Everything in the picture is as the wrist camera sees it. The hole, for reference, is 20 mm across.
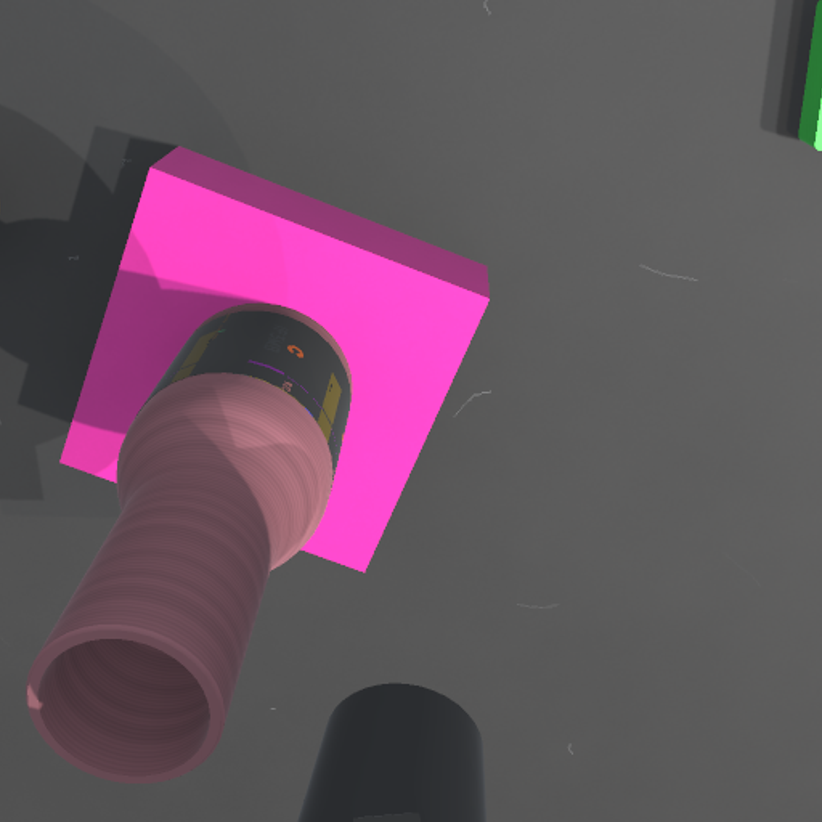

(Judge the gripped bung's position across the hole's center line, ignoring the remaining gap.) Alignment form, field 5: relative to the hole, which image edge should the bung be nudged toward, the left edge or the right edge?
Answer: Left edge

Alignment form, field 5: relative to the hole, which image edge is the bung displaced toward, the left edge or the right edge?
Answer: Right edge

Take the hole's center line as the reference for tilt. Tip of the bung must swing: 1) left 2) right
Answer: 1
